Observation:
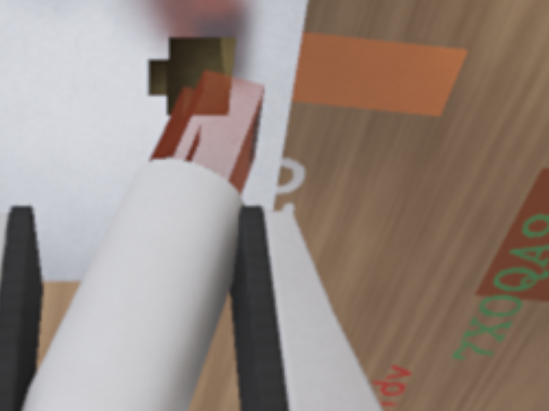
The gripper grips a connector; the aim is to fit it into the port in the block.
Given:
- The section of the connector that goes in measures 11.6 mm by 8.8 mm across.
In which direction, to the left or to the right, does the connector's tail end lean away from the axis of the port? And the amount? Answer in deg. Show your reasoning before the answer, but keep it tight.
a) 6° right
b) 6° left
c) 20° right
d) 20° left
Tip at [231, 113]
30 mm back along its center line: [135, 346]
If it were straight, that would be at [258, 365]
The difference has a component of 120.7 px to the left
At about 11.55 px/mm, that's 120.7 / 11.55 = 10.5 mm
Its tail end leans asin(10.5 / 30) = 20° that way, so its tip points to the right
Final answer: d

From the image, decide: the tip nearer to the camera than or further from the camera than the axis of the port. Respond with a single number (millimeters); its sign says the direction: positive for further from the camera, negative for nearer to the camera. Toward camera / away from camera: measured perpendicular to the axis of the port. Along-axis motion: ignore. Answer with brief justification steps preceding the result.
Tip at [231, 113], port at [199, 78]
Gap along the axis ≈ 5.1 mm
Pushed straight in, it lands at [228, 81]
Its miss has a component of 5.9 px further from the camera
Scale that way ≈ 6.32 px/mm
Offset = 5.9 / 6.32 = 0.9 mm
Final answer: 0.9
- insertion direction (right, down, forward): [0.00, -0.69, 0.73]
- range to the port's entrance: 10.3 cm
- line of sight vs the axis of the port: 44°
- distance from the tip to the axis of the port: 3.3 mm
